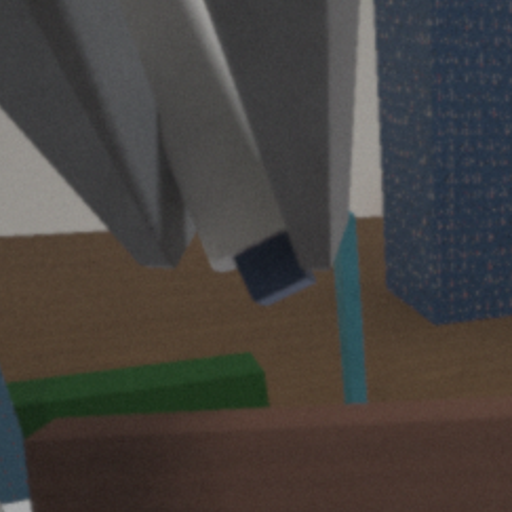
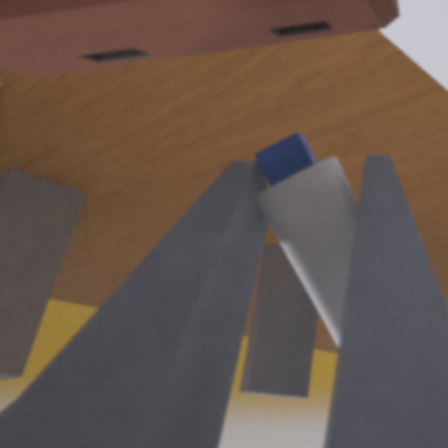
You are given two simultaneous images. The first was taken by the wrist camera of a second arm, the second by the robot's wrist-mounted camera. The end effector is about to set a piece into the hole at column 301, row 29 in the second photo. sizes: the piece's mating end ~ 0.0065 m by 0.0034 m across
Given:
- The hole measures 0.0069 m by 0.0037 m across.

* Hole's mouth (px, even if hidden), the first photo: (209, 416)
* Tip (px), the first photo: (285, 292)
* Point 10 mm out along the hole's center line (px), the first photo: (200, 317)
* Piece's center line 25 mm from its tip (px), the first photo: (180, 68)
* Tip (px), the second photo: (279, 144)
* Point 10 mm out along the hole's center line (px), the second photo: (311, 107)
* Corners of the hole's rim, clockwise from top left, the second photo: (269, 29), (324, 21), (332, 29), (280, 36)
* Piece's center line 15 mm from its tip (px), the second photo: (328, 240)
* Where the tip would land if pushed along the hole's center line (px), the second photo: (267, 48)
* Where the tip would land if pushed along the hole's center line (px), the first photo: (295, 415)

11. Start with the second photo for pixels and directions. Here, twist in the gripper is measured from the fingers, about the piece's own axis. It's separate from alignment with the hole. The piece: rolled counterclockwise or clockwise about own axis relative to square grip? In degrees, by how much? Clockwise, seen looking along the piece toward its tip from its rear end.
Counterclockwise, 1.0°

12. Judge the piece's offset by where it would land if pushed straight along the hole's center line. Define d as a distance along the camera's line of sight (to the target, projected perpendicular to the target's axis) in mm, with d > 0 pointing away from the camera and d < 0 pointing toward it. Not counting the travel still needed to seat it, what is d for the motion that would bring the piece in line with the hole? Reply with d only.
-8.4

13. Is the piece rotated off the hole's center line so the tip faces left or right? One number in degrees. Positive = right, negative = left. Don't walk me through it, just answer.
-19.2

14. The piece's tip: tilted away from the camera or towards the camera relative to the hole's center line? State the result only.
Away

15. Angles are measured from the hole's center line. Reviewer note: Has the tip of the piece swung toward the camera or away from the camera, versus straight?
The tip has swung 8.6° away from the camera.

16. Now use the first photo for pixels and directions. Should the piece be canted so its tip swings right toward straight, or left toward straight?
Left

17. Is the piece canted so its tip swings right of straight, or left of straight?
Right
